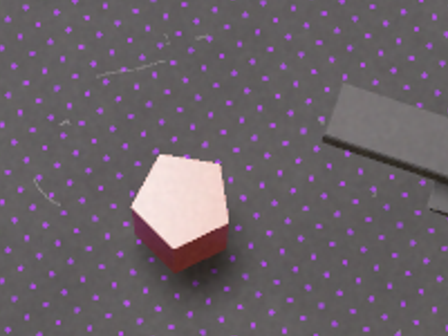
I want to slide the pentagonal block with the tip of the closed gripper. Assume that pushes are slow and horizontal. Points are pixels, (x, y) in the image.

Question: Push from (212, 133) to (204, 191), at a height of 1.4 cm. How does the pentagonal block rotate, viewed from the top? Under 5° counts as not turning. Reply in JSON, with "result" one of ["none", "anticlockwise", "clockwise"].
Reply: {"result": "clockwise"}
